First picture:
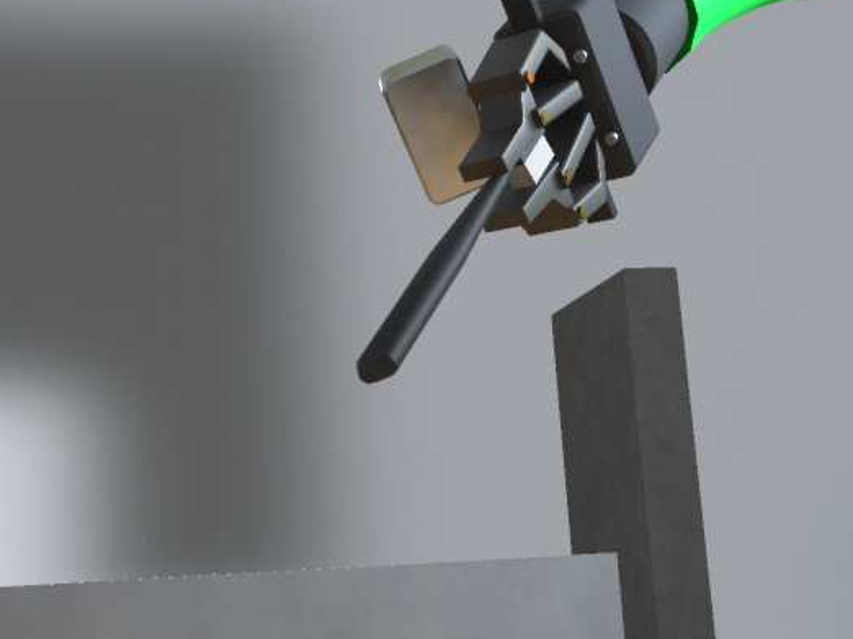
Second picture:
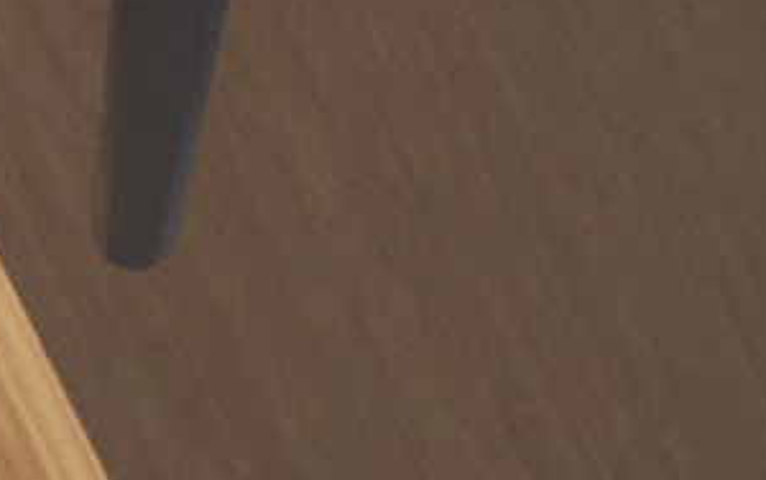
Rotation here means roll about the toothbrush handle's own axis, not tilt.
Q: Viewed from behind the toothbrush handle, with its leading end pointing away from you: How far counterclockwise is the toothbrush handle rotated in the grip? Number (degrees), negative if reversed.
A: -7
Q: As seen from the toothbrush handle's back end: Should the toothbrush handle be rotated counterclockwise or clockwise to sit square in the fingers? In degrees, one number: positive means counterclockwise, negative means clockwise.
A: 7
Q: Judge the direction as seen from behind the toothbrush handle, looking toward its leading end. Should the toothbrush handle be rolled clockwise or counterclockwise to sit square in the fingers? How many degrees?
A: 7° counterclockwise
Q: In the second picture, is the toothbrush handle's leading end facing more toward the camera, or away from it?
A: away
